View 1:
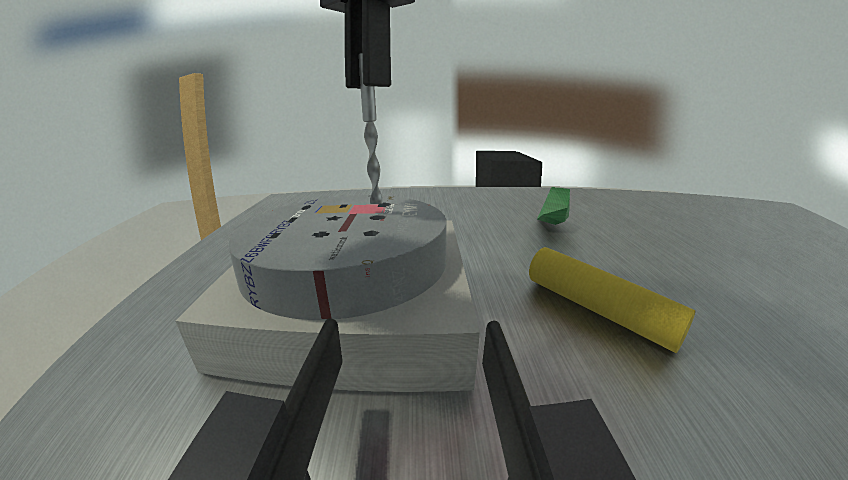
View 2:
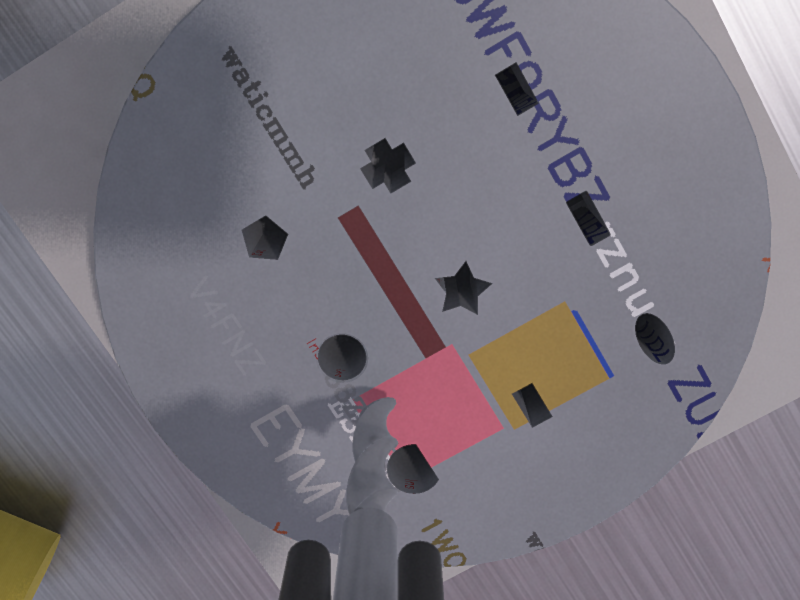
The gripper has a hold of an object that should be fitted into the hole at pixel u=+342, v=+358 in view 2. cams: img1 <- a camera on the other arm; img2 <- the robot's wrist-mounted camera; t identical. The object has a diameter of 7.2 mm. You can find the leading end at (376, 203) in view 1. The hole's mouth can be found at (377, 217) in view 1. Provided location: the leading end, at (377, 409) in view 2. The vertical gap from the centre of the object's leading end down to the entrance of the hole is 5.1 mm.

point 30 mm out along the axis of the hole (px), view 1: (374, 160)
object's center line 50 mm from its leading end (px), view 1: (369, 111)
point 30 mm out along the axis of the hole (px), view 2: (330, 429)
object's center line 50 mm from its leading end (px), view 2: (368, 552)
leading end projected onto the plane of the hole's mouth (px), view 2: (378, 398)
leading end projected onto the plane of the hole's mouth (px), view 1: (377, 212)
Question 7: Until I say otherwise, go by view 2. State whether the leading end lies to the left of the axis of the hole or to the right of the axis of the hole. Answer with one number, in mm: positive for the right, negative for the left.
+7.0
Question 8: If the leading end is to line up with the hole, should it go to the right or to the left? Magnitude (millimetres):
left, 7.0 mm
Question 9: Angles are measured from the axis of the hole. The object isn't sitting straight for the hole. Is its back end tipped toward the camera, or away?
Toward
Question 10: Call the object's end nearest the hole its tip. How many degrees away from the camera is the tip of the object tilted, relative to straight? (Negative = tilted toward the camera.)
3°
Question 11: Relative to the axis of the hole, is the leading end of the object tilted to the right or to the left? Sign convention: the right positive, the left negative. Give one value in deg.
0
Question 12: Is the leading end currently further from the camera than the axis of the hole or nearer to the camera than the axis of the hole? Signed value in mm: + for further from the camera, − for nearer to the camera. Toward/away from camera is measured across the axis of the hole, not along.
+6.7
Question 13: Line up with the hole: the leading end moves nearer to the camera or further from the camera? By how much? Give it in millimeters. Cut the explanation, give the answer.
nearer, 6.7 mm
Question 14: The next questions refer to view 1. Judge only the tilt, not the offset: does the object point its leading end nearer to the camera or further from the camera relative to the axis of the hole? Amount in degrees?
further, 2 degrees
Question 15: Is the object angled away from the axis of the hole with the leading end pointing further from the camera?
yes
